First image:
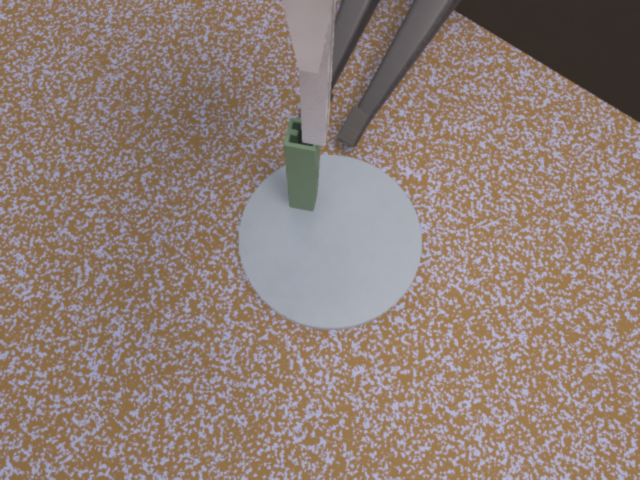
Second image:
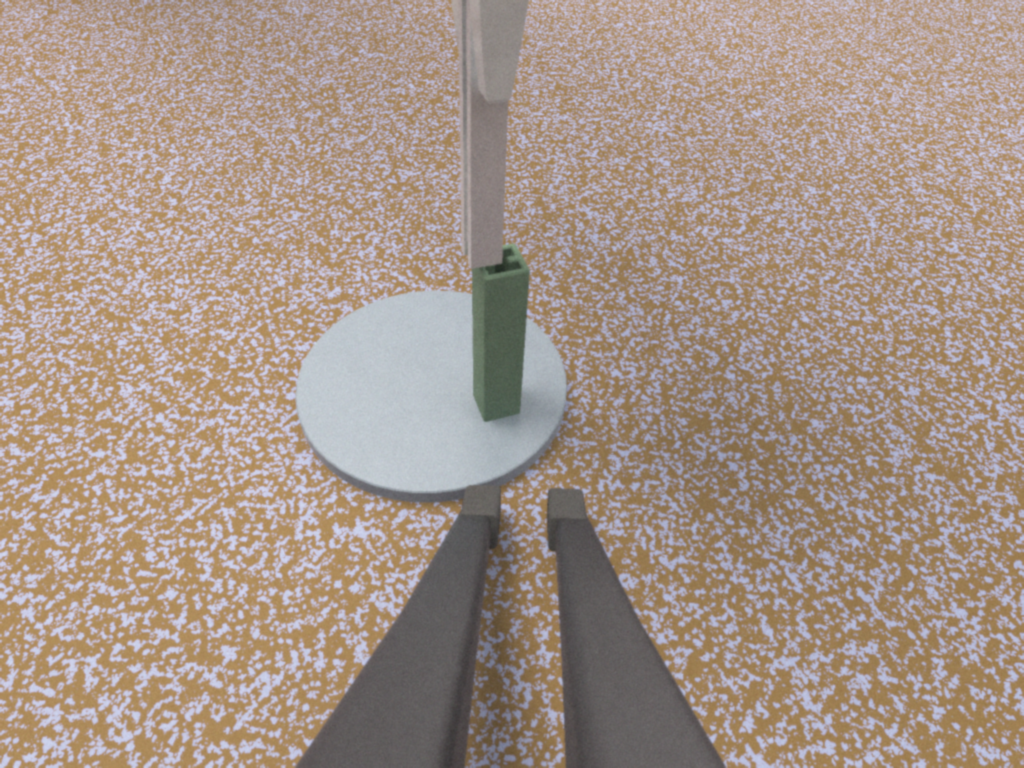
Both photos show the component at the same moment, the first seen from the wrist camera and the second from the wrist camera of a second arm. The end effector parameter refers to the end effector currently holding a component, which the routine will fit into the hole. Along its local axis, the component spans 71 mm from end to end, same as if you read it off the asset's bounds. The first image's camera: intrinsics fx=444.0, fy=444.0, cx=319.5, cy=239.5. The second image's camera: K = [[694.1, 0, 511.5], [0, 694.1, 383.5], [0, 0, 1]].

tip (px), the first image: x=315, y=134
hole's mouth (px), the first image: x=302, y=133
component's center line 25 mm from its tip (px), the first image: x=315, y=89
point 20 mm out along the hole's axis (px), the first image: x=302, y=98
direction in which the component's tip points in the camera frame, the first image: [-0.01, 0.32, 0.95]
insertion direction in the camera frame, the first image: [-0.03, 0.33, 0.94]
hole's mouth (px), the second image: x=500, y=260
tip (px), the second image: x=481, y=256
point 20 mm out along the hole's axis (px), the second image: x=502, y=190
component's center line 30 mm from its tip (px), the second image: x=482, y=143
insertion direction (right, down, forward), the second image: [-0.03, 0.66, 0.75]
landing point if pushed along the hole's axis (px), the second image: x=481, y=261
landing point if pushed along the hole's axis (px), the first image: x=315, y=137

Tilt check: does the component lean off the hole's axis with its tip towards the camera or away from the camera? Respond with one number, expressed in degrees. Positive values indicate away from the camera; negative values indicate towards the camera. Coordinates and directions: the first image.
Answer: 0.7

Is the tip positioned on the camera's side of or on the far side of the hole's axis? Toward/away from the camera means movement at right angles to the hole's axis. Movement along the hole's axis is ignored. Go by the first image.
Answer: camera's side

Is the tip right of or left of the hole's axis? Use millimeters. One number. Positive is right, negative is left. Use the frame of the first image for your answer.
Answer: 4.5

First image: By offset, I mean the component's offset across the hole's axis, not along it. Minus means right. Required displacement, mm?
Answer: 4.5 mm
